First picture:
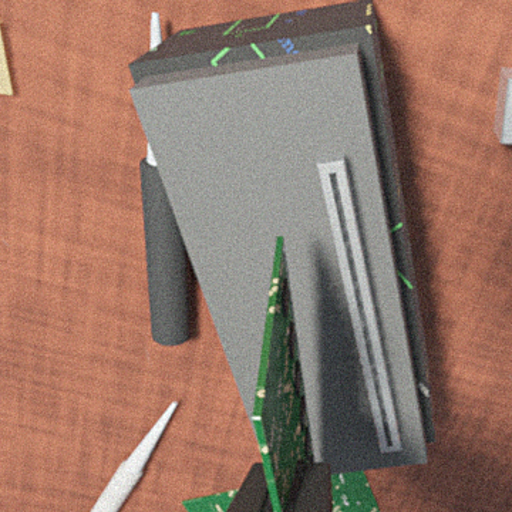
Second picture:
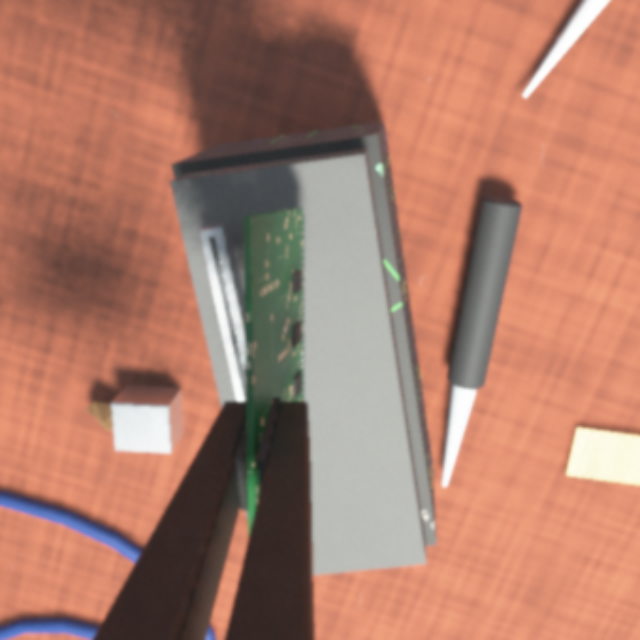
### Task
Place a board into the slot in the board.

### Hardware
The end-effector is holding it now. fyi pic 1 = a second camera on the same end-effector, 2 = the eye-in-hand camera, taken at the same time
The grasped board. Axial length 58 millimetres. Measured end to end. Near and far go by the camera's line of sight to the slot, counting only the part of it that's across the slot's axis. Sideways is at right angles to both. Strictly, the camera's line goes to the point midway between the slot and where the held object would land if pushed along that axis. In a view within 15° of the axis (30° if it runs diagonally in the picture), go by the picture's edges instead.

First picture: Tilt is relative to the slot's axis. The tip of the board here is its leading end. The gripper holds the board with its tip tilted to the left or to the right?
The tip is tilted to the left.
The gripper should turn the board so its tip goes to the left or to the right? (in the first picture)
So the tip goes to the right.
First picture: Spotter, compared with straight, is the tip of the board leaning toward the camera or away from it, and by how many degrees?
Toward the camera, 9°
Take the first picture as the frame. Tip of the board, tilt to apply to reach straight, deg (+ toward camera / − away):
-9°
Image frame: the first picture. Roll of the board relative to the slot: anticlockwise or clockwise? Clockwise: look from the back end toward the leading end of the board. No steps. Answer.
clockwise
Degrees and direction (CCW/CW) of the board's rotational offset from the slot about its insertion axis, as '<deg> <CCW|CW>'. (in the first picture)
8 CW
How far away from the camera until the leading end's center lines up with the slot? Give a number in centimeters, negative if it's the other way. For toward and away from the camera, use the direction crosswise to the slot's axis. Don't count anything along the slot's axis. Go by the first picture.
-1.2
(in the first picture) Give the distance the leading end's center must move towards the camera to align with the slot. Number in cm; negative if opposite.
1.2
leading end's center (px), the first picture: [300, 373]
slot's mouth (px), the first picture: [365, 328]
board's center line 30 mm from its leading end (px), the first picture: [294, 455]
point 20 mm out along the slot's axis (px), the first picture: [363, 367]
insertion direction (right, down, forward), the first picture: [-0.03, -0.56, 0.83]
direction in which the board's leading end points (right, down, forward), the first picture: [-0.06, -0.68, 0.73]
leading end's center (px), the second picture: [302, 375]
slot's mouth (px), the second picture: [245, 390]
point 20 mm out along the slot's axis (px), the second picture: [228, 421]
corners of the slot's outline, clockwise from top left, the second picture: [210, 244], [216, 243], [276, 519], [270, 520]
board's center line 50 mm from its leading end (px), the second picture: [260, 435]
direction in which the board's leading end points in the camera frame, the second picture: [0.06, -0.12, 0.99]
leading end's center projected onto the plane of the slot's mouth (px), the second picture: [307, 362]
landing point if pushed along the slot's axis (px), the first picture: [303, 354]
